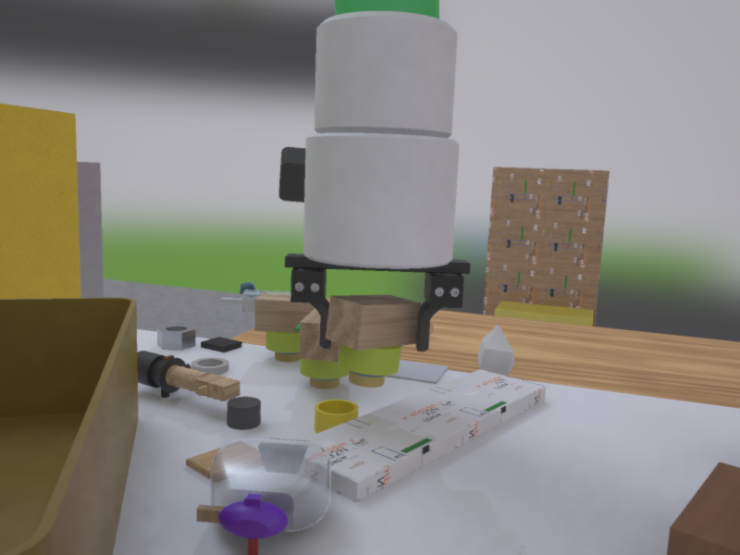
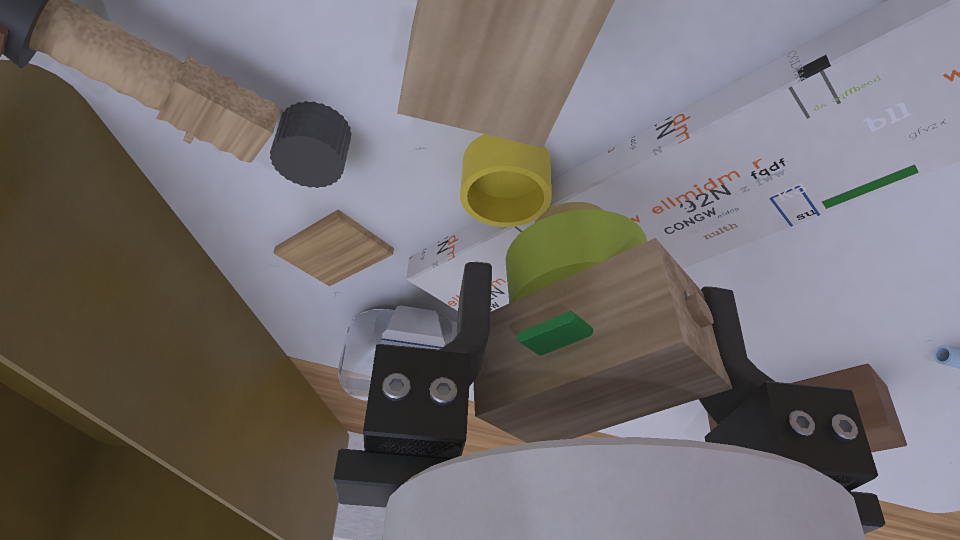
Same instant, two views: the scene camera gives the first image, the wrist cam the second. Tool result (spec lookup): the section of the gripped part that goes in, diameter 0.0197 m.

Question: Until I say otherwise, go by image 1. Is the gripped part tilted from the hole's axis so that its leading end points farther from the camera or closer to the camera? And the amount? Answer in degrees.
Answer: Closer, 2 degrees
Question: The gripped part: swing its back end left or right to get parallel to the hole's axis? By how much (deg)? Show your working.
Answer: Leading end at [366, 382]
30 mm back along its center line: [373, 328]
If it were straight, that would be at [368, 328]
The difference has a component of 5.0 px right
At about 1.85 px/mm, that's 5.0 / 1.85 = 2.7 mm
Its back end leans asin(2.7 / 30) = 5° that way, so its leading end points left
So: Left, 5 degrees
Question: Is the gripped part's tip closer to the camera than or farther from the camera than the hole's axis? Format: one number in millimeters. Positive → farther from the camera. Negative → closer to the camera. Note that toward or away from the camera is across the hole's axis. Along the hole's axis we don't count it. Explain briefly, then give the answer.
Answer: Image 1: leading end at [366, 382], hole at [336, 406]
Image 2: leading end at [571, 228], hole at [505, 198]
Let g be the gap along the axis, d the offset away from image 1's camera, and s the offset to the right in image 1
s ≈ 15.4 mm
In image 1 it looks 13.6 mm out along the axis: 0.94 g + 0.35 d - 0.01 s = 13.6
In image 2 it looks 6.9 mm out along the axis: 0.75 g - 0.66 d + 0.09 s = 6.9
Solving: g = 12.5 mm, d = 5.8 mm
So: 5.8
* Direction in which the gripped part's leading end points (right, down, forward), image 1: [-0.13, 0.99, 0.12]
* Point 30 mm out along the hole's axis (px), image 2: [502, 294]
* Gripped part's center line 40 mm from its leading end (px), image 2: [596, 375]
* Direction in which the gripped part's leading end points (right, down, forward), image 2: [-0.05, -0.81, 0.59]
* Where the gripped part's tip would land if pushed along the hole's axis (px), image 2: [569, 189]
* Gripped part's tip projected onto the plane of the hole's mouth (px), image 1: [365, 404]
